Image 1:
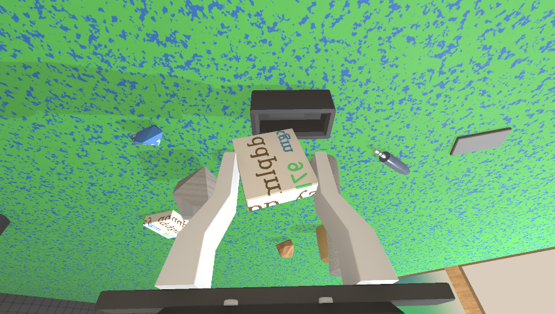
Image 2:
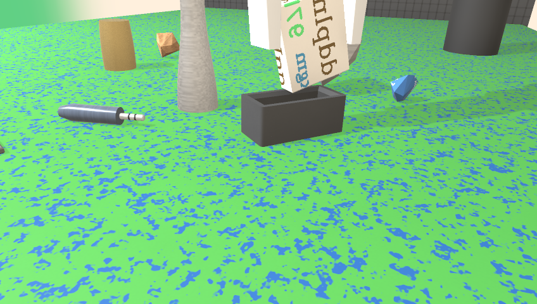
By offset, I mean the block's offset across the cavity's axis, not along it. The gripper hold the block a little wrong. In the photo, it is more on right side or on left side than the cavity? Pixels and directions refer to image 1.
Left side
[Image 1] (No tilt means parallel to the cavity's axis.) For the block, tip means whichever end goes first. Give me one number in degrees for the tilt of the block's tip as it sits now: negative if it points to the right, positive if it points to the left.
+15°
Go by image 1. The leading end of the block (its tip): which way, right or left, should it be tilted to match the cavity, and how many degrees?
Right, 15°
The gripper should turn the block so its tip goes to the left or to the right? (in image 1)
So the tip goes to the right.
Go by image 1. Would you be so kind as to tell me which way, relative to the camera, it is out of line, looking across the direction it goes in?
Away from the camera
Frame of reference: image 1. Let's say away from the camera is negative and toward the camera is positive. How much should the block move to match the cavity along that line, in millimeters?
+7 mm
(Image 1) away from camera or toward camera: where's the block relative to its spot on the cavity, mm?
away from camera, 7 mm
